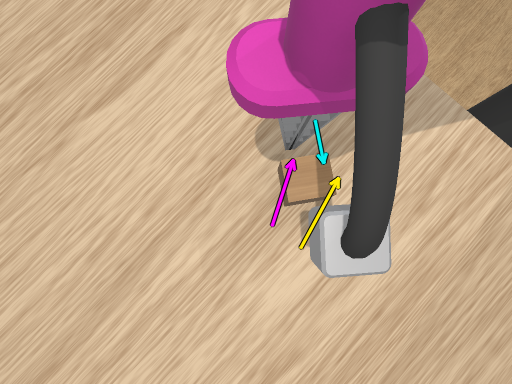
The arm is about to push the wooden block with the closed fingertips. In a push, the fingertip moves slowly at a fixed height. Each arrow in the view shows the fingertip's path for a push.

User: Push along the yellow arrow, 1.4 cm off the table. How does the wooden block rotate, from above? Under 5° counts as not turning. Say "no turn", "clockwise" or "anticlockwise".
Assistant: anticlockwise

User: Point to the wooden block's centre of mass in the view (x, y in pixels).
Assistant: [305, 181]
